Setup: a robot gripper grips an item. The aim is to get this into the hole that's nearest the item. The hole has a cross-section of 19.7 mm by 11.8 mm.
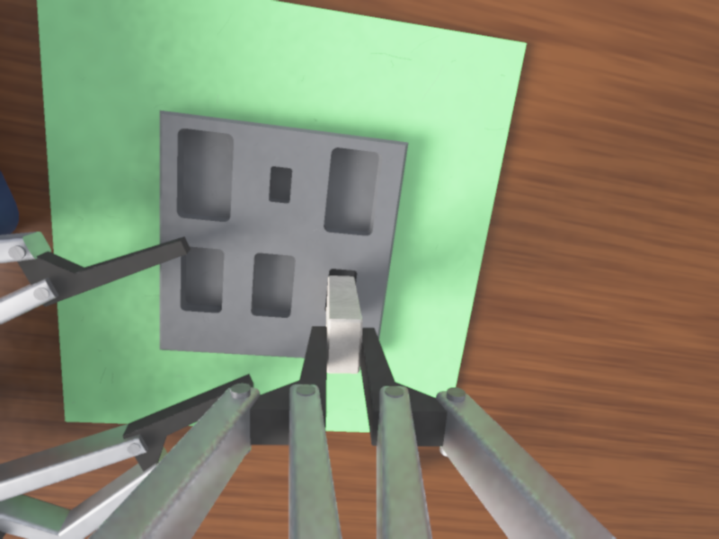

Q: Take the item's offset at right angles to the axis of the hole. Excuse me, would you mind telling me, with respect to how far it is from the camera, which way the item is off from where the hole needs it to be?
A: Too far from the camera
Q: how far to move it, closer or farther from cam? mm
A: closer, 2 mm
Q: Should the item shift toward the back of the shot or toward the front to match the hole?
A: Toward the front
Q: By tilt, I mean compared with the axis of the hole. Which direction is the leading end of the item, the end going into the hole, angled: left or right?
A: right
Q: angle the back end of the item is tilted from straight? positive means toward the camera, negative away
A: +2.1°
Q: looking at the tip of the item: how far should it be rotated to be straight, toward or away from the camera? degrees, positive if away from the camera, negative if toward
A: -2.1°
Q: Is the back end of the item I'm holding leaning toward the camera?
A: Yes.
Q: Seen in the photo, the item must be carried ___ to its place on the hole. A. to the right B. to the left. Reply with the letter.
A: A
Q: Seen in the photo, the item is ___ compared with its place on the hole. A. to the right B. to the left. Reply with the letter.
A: B
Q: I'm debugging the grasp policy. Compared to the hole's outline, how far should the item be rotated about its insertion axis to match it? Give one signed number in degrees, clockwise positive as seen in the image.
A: 3.6°
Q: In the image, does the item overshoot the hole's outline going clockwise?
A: No.
